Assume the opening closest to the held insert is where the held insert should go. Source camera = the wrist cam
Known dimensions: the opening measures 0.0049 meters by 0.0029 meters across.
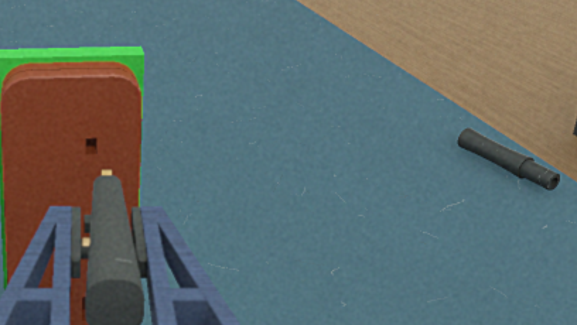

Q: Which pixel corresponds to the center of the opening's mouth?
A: (91, 146)
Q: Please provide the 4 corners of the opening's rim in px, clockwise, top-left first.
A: (85, 138), (96, 137), (96, 154), (85, 154)
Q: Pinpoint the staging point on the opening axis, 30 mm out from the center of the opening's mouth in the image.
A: (101, 211)
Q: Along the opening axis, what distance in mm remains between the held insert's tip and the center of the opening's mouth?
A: 19.0 mm
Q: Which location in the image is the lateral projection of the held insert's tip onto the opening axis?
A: (97, 185)
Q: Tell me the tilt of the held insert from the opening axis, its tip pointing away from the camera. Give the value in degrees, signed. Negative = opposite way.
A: 1
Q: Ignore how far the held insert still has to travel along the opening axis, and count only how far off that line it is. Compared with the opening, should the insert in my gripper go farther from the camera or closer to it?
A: It should go farther from the camera.
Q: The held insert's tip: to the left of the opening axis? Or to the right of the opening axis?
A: Right
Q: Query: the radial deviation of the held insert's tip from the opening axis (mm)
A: 2.9
